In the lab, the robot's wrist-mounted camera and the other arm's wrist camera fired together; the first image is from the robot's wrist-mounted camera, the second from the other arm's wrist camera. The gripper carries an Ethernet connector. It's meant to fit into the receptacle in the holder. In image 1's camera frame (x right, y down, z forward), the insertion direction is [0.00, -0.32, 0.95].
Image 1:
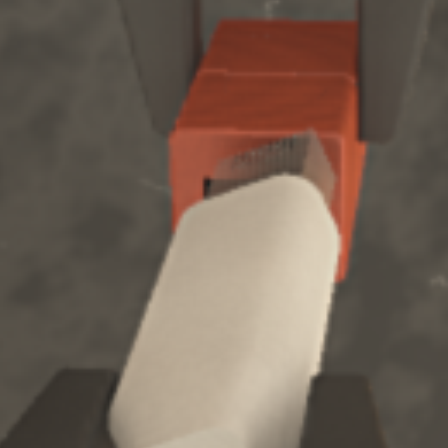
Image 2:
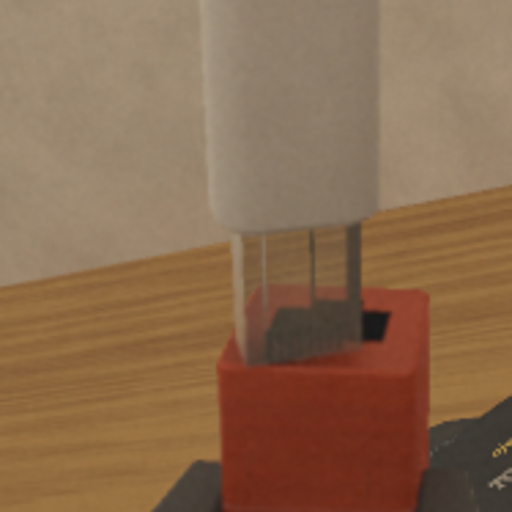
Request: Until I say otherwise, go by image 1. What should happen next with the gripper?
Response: Twist the Ethernet connector 22° clockwise, as seen from its back end. Move the Ethernet connector 0.09 cm to the left and 0.56 cm further from the camera. Then guide it straight in.
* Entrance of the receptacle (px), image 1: (258, 208)
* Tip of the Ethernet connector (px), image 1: (277, 168)
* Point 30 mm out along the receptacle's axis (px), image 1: (216, 357)
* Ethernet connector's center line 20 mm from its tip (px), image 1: (253, 258)
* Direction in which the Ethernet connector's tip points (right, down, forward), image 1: [0.00, -0.32, 0.95]
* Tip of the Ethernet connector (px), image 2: (298, 345)
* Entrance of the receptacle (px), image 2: (329, 324)
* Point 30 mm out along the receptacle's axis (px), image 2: (325, 49)
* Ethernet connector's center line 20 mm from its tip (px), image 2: (294, 160)
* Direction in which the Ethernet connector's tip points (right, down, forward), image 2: [-0.04, 0.95, 0.31]
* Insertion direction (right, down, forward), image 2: [-0.04, 0.95, 0.31]
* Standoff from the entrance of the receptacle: 0.02 cm
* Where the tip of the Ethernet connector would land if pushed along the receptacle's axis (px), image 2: (298, 347)
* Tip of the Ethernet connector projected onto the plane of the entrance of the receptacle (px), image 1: (277, 167)
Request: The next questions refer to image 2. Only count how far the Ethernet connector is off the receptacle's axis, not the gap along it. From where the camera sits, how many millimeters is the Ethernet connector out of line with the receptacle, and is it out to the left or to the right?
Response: 3.2 mm, to the left
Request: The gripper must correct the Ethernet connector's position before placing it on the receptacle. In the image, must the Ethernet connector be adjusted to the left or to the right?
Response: To the right
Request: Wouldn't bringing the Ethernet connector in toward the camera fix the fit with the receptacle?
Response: No
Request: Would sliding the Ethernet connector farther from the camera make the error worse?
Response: No
